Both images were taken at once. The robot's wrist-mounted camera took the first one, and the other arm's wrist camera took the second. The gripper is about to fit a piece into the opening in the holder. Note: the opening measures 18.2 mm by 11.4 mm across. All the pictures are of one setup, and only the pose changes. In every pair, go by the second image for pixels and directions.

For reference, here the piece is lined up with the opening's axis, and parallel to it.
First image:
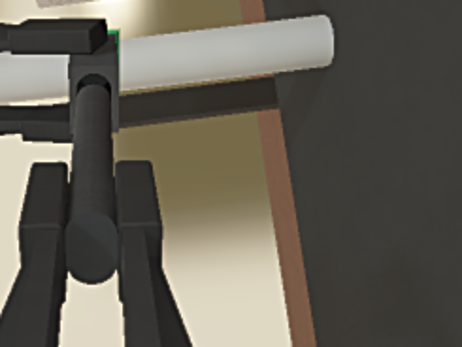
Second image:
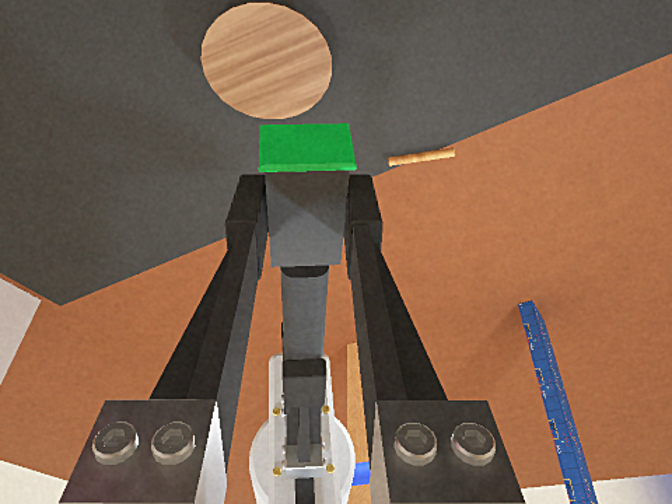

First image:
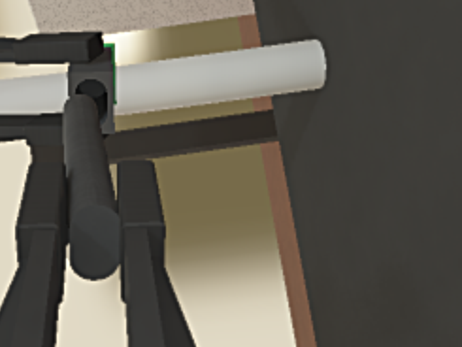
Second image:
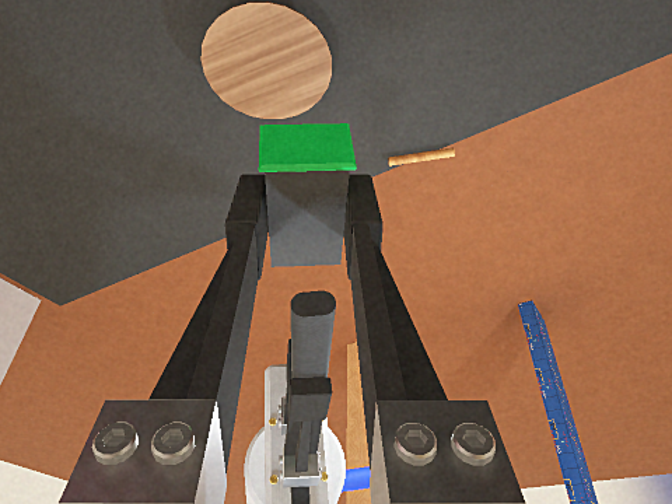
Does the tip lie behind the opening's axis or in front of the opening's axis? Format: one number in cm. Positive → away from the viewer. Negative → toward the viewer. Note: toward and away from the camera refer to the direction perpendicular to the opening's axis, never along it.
-0.28
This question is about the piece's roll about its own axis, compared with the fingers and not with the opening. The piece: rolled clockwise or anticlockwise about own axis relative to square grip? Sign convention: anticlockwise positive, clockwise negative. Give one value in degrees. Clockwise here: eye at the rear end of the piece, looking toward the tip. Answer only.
-2
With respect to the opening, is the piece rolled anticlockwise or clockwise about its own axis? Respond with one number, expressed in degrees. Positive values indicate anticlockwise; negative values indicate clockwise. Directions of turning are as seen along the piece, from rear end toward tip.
-3
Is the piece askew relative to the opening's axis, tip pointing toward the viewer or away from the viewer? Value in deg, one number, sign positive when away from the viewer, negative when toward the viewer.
-4
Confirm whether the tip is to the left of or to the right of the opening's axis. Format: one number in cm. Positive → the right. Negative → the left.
+0.34

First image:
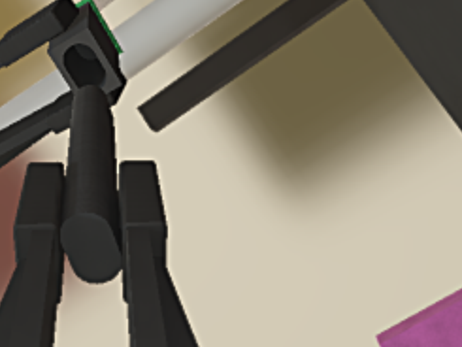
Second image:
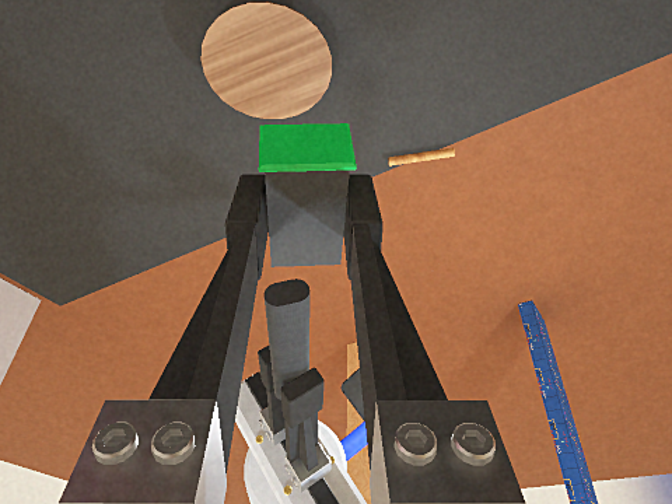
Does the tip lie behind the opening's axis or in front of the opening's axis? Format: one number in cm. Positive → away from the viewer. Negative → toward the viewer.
-0.06
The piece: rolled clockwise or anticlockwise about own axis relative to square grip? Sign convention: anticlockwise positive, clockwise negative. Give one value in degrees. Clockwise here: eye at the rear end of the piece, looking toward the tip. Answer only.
+18
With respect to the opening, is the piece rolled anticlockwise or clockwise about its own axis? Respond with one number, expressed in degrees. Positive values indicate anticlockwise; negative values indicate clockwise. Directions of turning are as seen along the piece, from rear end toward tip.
-12
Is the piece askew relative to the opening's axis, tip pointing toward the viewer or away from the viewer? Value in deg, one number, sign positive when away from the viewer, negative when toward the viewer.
0
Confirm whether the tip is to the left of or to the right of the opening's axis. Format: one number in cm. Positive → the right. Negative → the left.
-0.66

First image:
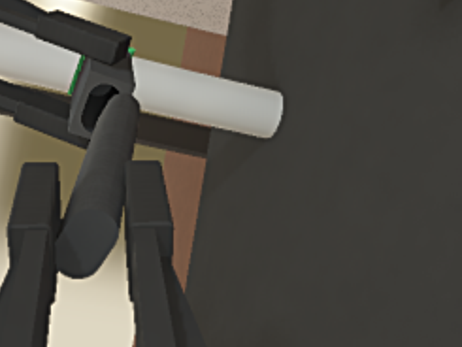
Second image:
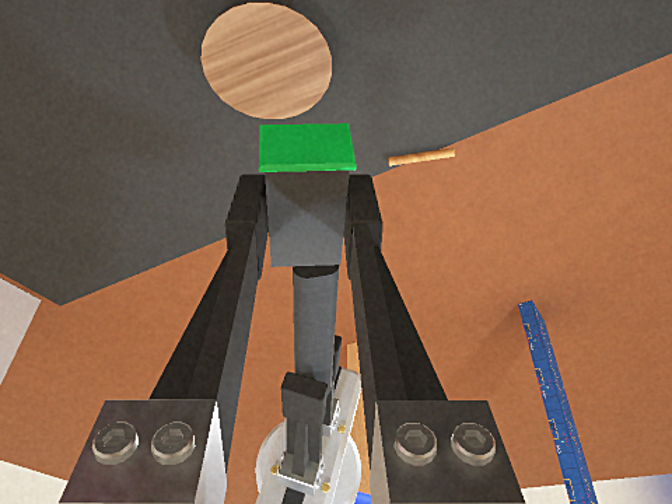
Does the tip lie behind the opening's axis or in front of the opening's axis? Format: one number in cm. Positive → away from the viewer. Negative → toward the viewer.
+0.43
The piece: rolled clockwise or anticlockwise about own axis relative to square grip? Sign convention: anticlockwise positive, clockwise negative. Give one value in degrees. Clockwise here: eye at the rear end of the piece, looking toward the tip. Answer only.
-31
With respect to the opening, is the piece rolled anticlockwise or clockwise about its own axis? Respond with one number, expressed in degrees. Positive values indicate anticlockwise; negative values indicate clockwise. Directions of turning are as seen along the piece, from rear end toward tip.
-10
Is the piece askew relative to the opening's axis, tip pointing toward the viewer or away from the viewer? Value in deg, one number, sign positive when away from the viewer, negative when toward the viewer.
+7
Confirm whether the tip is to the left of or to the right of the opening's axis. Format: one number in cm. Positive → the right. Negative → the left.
+0.40

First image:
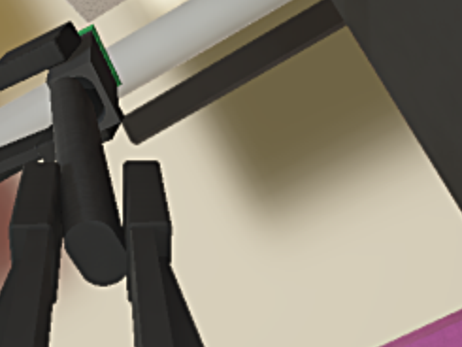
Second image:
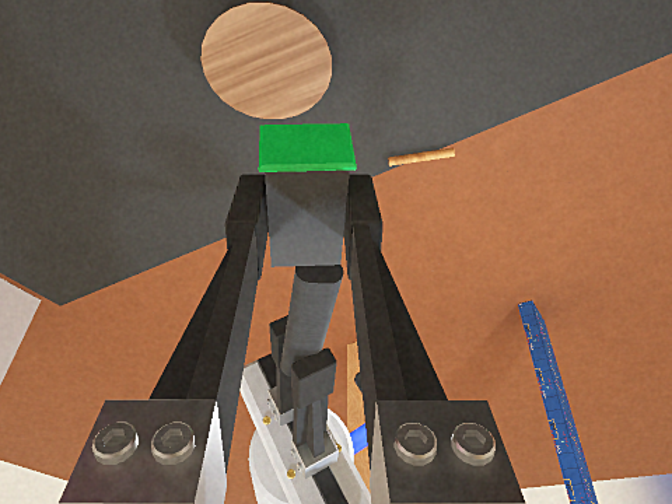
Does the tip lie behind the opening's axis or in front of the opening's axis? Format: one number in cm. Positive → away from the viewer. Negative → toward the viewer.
-0.06
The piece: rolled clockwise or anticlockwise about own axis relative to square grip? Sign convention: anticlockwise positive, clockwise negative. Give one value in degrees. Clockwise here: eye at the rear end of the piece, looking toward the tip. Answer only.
+26
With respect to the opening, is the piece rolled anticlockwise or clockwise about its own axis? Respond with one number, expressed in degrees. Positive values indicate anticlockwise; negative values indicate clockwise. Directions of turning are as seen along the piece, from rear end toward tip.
+2
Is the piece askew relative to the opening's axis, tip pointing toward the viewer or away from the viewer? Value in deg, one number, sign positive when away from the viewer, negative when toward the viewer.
-3
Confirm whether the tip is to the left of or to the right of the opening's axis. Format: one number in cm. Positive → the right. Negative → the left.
+0.52

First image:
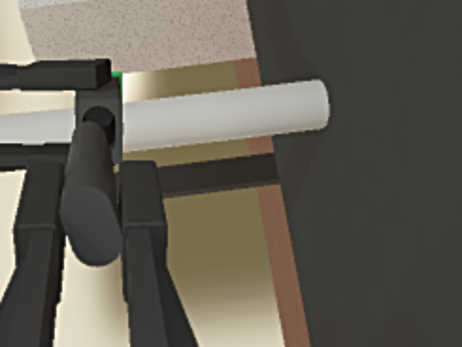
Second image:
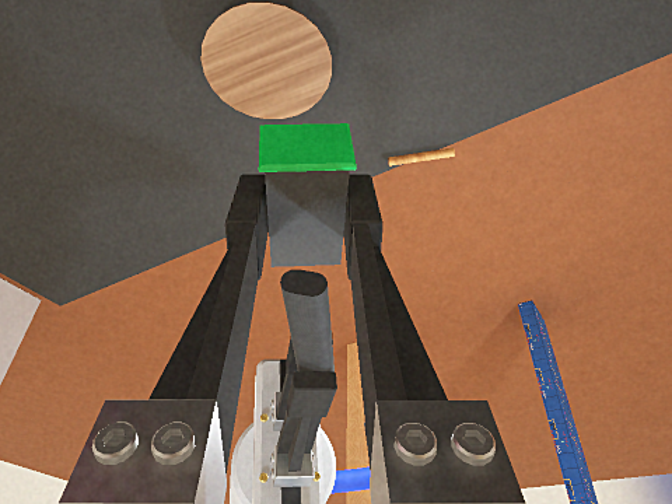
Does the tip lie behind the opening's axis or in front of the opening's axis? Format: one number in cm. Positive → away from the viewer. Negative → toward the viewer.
-0.22
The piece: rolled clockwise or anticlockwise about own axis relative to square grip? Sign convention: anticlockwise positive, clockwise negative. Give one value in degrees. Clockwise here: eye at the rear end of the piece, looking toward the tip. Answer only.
+18
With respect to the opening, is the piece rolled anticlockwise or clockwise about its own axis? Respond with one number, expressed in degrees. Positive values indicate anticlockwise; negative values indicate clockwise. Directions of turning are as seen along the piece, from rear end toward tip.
+18
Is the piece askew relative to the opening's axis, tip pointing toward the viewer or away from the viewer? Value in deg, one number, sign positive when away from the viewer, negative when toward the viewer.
-1
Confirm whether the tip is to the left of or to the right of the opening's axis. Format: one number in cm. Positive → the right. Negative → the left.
-0.03
